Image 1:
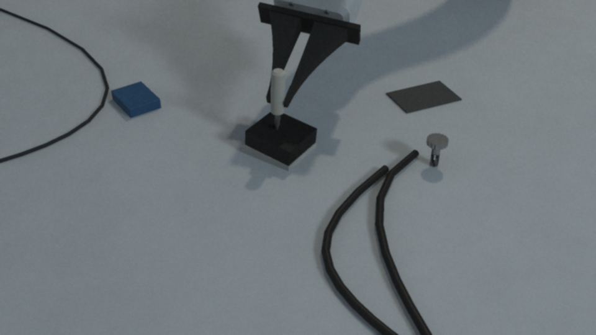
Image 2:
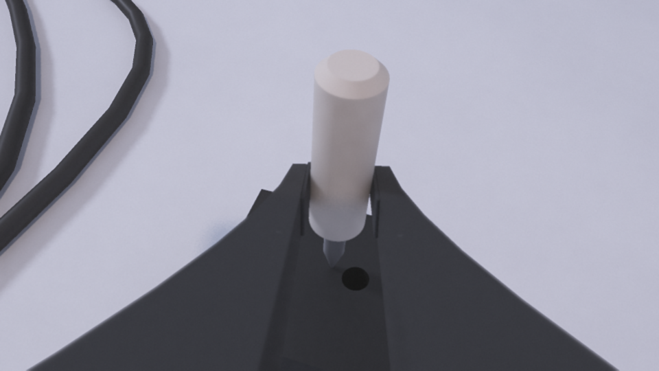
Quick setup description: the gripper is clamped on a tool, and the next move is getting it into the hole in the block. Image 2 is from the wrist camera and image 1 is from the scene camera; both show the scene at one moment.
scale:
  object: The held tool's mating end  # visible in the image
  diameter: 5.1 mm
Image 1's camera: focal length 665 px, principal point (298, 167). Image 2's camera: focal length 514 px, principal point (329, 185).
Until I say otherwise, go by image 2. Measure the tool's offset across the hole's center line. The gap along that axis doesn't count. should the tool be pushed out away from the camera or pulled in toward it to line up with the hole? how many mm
pulled in toward the camera, 3 mm
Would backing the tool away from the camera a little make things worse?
Yes
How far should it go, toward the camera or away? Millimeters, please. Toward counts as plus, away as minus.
+3 mm
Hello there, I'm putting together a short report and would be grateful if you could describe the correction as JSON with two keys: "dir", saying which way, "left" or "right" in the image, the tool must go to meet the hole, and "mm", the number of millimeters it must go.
{"dir": "right", "mm": 6}
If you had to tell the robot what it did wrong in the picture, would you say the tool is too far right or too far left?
I'd say it's too far left.
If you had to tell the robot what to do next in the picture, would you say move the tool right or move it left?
I'd say move it right.
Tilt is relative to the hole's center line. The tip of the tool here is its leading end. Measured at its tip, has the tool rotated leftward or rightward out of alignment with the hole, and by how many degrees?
Leftward, 3°
